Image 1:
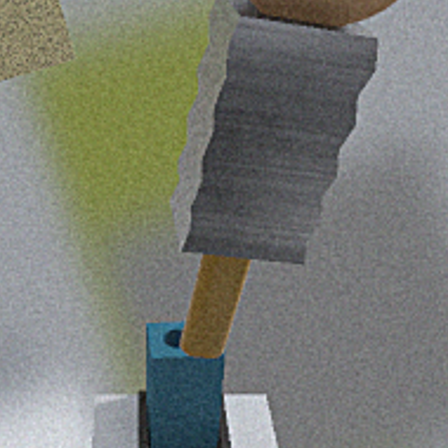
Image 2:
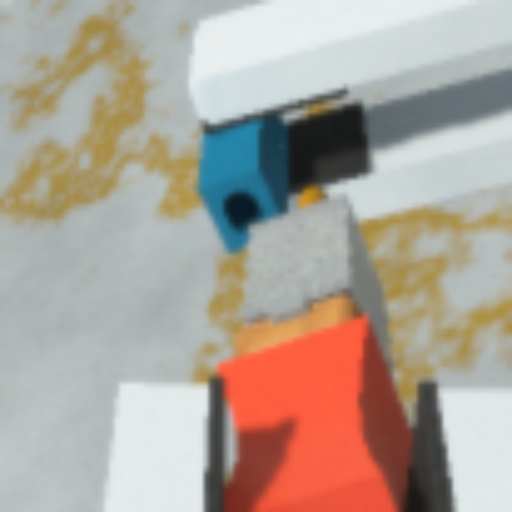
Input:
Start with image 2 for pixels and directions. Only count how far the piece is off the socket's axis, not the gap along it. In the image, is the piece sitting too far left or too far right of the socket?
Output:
Right
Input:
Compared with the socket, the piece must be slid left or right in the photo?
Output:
Left
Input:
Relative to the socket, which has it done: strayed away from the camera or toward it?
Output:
toward
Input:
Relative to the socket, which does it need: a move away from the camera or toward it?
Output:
away
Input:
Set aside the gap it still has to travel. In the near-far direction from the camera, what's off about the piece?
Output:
It's too near the camera.
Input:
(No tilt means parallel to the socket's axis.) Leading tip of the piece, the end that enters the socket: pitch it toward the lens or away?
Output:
Toward the lens
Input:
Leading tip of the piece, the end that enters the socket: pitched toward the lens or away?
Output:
Away
